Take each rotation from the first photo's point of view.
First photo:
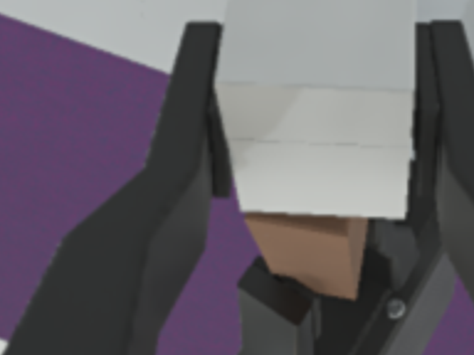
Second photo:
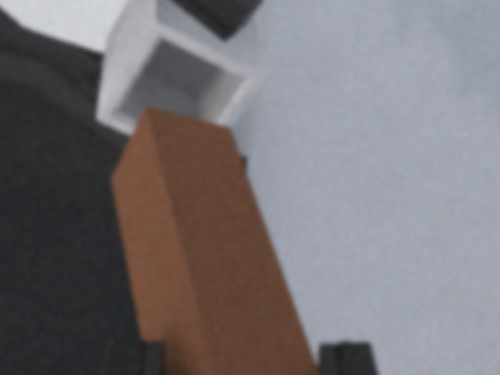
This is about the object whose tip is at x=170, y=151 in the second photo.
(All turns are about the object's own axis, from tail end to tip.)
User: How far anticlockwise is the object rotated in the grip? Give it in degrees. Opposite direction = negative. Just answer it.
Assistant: 23
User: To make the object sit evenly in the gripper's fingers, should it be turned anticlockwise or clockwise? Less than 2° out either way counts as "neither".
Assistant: Clockwise
